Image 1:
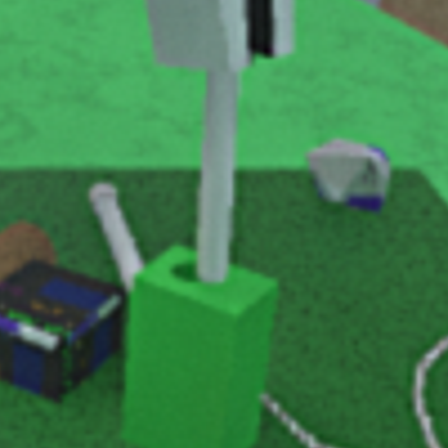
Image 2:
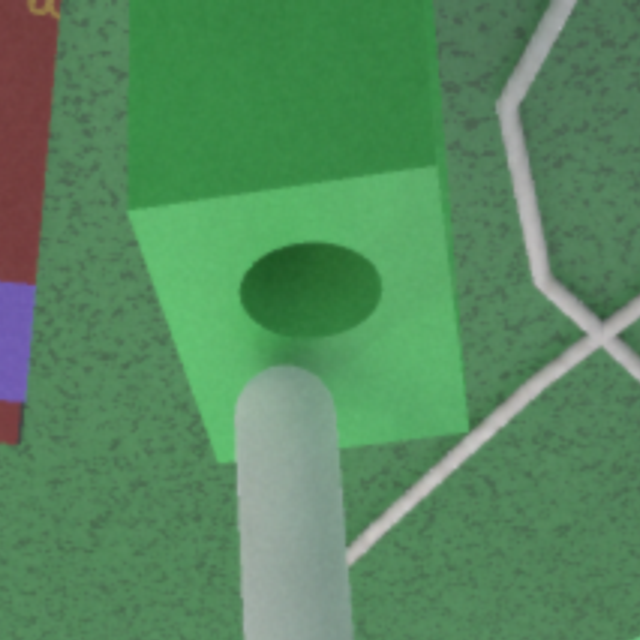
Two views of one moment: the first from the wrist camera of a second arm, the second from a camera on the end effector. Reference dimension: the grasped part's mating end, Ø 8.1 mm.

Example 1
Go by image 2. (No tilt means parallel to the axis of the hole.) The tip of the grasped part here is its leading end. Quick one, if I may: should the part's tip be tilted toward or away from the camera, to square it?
Toward
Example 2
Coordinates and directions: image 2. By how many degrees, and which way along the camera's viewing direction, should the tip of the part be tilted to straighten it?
3° toward the camera
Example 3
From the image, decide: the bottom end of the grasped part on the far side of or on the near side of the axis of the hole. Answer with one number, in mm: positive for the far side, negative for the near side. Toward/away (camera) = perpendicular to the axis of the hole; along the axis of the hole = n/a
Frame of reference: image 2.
8
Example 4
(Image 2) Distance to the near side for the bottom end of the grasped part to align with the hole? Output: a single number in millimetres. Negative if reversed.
8
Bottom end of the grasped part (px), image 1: (211, 282)
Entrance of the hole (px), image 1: (191, 272)
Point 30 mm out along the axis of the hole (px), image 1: (200, 168)
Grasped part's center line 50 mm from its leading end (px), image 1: (221, 95)
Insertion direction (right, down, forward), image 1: [-0.06, 0.87, 0.49]
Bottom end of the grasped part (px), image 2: (283, 378)
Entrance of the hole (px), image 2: (310, 292)
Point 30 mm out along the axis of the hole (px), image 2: (325, 636)
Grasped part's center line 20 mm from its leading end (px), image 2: (295, 585)
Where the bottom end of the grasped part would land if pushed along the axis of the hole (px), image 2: (282, 363)
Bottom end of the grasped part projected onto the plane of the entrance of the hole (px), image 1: (210, 287)
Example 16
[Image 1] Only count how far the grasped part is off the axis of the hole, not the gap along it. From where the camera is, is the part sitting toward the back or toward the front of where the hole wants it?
front
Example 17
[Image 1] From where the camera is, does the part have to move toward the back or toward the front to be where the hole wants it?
back
